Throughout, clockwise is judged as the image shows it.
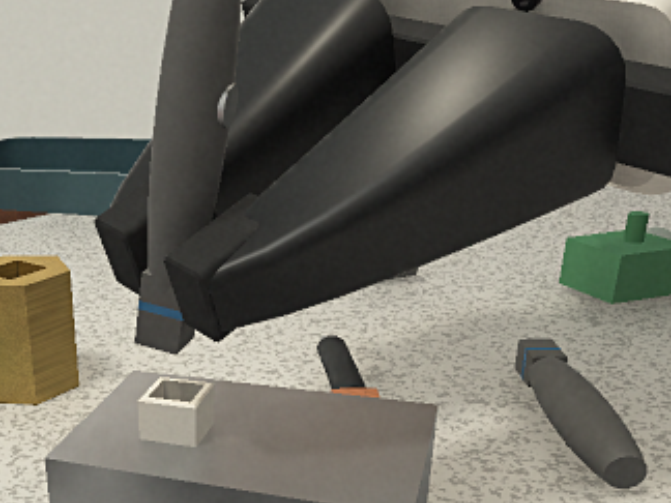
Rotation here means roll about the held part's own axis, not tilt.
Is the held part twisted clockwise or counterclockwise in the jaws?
counterclockwise

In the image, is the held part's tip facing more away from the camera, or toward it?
away
